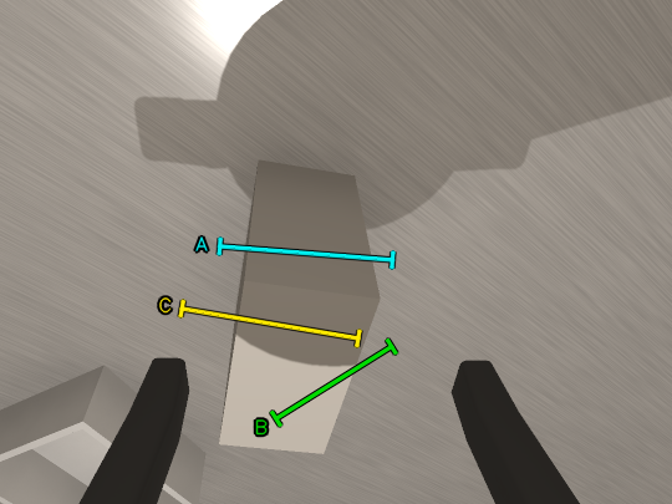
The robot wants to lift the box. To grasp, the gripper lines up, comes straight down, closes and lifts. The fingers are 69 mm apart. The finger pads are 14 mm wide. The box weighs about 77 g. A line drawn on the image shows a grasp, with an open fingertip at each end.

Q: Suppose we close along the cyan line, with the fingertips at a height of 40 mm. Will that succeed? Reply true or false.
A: true
